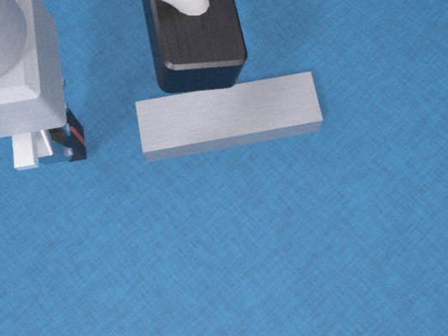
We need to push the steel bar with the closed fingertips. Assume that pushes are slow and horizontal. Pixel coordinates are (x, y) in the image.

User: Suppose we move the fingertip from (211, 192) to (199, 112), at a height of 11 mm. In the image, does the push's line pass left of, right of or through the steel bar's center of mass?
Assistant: Left of it

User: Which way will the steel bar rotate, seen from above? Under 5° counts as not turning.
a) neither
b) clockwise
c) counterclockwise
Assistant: b
